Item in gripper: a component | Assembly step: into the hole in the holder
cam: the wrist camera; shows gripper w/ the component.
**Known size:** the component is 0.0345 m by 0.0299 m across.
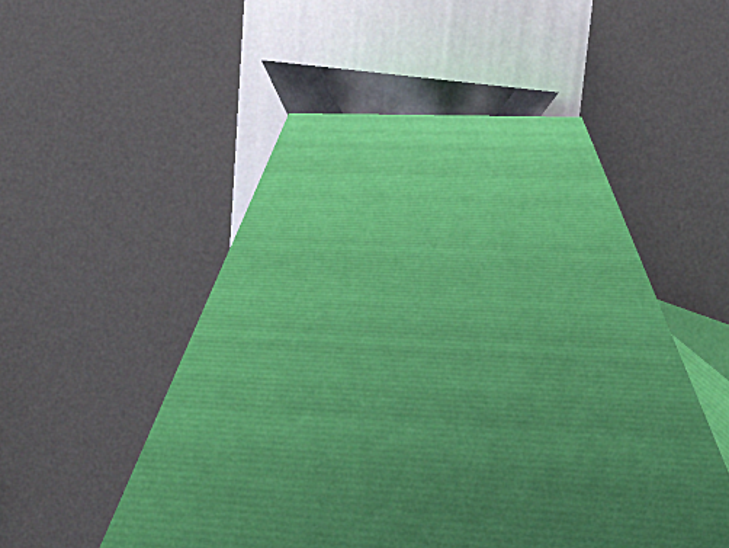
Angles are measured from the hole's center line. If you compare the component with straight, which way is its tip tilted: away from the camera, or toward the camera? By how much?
Toward the camera, 6 degrees

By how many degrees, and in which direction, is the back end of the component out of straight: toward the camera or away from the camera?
6°, away from the camera

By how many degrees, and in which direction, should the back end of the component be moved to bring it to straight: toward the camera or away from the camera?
6°, toward the camera

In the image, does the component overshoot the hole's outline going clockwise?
No.

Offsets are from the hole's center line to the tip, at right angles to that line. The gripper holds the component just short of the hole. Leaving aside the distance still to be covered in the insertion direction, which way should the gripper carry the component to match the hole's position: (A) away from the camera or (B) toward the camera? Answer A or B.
B

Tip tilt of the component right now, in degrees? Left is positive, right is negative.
+4°

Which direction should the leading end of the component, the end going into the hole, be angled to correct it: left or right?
right

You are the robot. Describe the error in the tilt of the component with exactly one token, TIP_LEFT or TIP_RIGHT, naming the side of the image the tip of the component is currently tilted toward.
TIP_LEFT

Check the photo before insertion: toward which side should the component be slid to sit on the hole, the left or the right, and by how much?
The left, 5.0 mm
